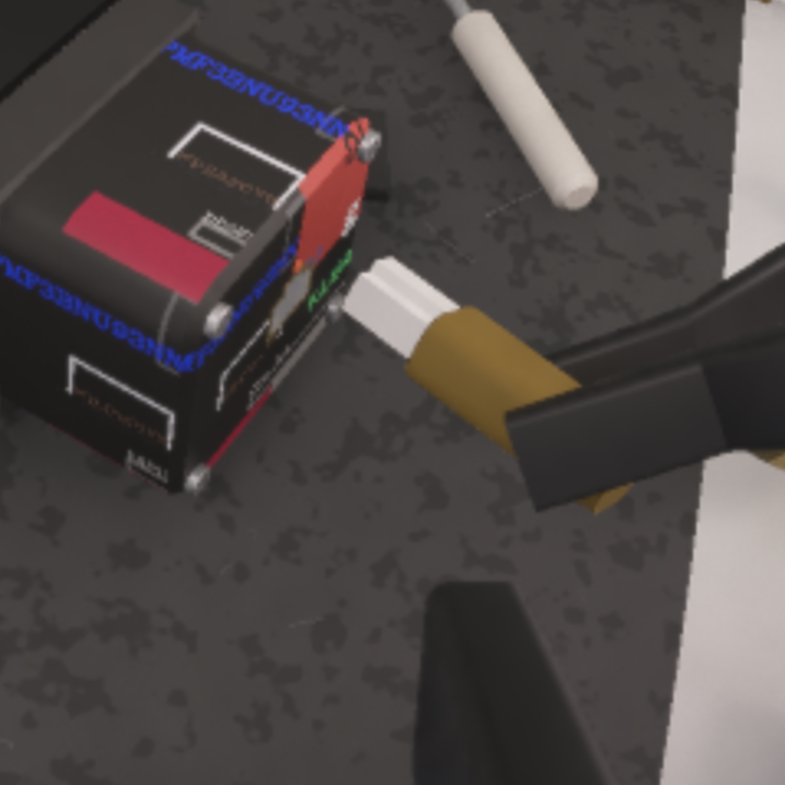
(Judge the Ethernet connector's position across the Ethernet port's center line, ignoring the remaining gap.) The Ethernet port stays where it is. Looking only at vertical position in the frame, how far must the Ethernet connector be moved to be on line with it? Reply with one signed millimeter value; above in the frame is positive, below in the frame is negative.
-7.7 mm
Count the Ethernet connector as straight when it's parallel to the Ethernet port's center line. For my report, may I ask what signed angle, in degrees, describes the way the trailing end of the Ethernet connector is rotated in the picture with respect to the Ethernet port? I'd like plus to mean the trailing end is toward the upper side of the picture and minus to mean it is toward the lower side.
-9°
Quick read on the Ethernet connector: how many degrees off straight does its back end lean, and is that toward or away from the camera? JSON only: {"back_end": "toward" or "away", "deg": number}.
{"back_end": "toward", "deg": 9}
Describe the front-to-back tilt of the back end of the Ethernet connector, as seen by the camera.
Leaning toward the camera
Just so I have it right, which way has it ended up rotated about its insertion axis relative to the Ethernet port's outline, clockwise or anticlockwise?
Clockwise
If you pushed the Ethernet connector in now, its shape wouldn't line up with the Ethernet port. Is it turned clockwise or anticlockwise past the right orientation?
It's turned clockwise past it.
